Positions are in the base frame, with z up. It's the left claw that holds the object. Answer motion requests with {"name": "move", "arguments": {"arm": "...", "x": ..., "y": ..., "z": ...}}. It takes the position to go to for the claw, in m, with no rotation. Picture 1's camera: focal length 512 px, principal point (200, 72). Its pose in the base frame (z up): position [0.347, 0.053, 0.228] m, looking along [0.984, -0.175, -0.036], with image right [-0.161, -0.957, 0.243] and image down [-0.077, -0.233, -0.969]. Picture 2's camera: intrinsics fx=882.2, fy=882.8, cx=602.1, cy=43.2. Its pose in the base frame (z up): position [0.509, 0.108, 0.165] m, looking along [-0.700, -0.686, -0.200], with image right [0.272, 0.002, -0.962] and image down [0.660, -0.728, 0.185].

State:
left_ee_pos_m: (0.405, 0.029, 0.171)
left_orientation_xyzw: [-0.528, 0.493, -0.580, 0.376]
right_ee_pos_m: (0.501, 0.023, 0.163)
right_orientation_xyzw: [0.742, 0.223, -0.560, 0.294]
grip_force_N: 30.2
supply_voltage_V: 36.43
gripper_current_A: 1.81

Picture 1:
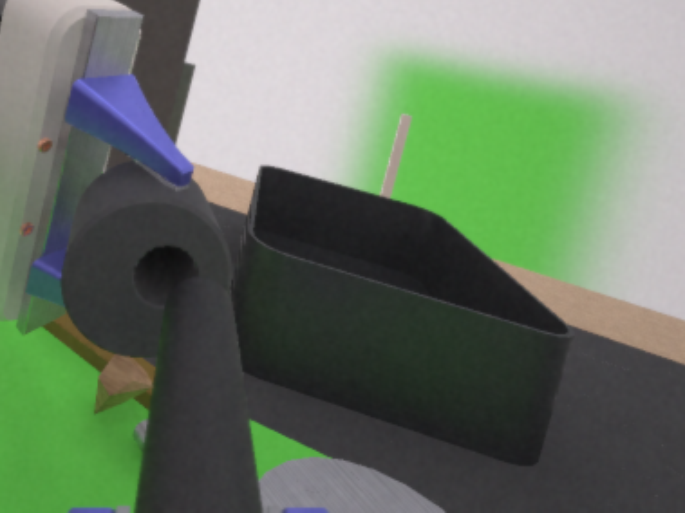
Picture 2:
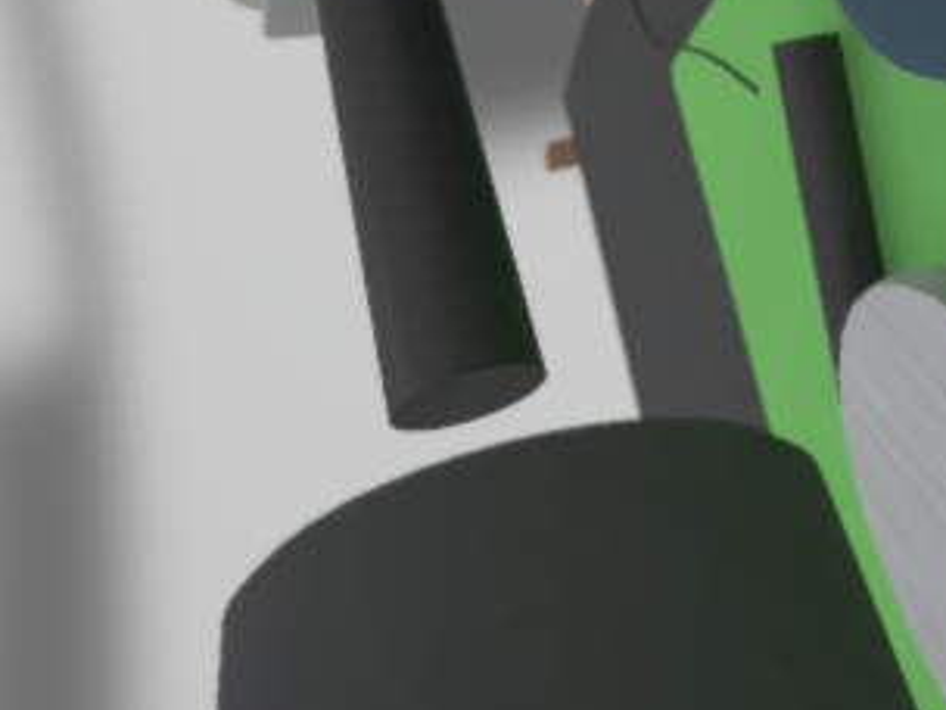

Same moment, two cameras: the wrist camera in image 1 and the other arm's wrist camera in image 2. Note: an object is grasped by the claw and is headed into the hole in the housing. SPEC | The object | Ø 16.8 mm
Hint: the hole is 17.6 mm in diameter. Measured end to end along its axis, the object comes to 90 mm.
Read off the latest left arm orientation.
[-0.528, 0.493, -0.580, 0.376]

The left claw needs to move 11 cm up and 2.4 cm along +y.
{"name": "move", "arguments": {"arm": "left", "x": 0.405, "y": 0.053, "z": 0.281}}

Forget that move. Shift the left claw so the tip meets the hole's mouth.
{"name": "move", "arguments": {"arm": "left", "x": 0.424, "y": 0.035, "z": 0.169}}
